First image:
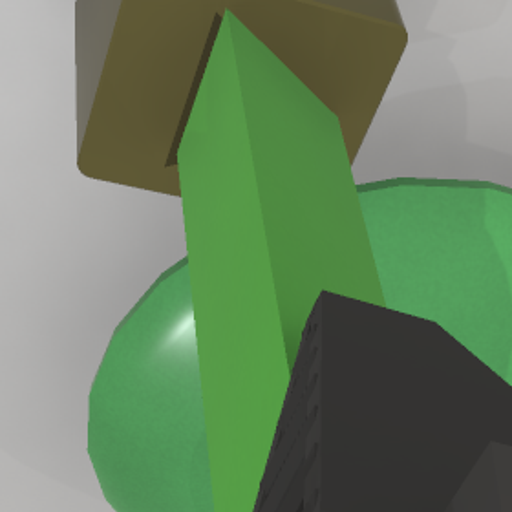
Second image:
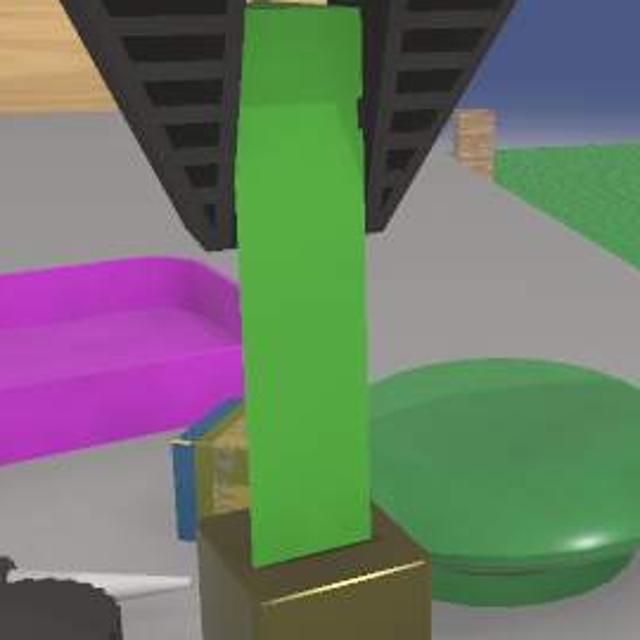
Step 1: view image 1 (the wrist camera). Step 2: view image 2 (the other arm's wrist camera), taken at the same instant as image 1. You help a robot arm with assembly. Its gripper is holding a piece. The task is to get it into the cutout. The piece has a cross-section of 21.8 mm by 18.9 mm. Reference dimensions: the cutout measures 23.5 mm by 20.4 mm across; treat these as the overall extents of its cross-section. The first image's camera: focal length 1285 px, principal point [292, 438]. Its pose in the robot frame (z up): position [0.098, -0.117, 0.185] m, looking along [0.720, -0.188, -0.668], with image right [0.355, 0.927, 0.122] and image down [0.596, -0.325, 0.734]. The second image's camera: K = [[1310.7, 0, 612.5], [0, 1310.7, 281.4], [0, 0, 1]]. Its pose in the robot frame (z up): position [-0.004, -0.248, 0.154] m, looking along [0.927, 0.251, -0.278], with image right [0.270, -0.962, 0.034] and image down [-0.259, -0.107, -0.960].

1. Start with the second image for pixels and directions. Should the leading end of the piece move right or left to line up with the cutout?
Right
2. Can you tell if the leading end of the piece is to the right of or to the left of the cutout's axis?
Left
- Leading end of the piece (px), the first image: [247, 95]
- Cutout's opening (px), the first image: [239, 105]
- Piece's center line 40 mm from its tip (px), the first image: [283, 301]
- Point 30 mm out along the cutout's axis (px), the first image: [263, 253]
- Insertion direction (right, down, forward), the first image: [-0.12, -0.73, 0.67]
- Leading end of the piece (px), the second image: [300, 538]
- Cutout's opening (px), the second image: [311, 538]
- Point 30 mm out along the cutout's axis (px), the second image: [306, 383]
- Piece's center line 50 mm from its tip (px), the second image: [291, 273]
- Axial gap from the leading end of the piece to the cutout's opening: 0.2 mm
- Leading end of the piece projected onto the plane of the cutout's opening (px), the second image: [300, 539]
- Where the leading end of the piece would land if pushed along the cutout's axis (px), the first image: [247, 94]
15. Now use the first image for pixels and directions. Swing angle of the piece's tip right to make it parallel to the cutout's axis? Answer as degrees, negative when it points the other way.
0
